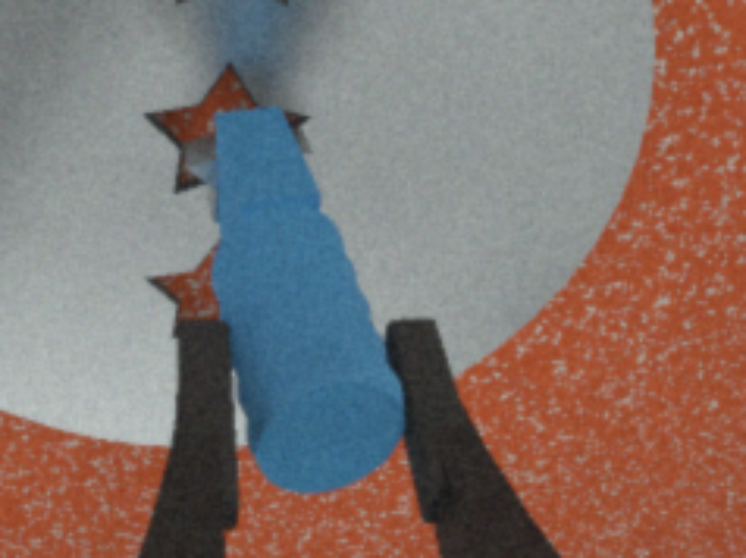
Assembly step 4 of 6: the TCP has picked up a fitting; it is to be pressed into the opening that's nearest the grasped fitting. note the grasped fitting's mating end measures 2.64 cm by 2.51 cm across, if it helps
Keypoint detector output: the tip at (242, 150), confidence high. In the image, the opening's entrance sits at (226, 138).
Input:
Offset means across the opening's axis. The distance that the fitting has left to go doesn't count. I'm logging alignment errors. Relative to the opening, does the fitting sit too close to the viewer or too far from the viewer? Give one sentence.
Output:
It sits too far from the viewer.
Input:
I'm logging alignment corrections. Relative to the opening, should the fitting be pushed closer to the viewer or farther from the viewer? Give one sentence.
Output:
It should be pushed closer to the viewer.
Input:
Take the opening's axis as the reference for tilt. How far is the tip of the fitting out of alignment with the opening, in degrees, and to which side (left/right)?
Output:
7 degrees, left
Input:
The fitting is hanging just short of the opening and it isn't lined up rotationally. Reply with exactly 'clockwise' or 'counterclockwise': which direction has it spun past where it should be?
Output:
counterclockwise
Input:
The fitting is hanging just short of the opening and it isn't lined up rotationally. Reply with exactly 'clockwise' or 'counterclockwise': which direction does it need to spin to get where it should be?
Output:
clockwise
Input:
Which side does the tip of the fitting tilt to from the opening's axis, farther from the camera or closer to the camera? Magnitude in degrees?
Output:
closer, 1°
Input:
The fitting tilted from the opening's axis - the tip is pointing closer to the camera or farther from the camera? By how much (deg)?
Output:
closer, 1°
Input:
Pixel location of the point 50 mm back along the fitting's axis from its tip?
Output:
(292, 314)
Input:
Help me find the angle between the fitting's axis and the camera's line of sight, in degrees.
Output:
36°
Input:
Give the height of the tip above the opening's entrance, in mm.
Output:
2.5 mm
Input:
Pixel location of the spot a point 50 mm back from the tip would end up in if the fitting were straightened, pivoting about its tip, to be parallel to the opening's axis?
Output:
(257, 315)
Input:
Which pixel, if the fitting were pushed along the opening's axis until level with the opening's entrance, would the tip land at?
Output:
(241, 144)
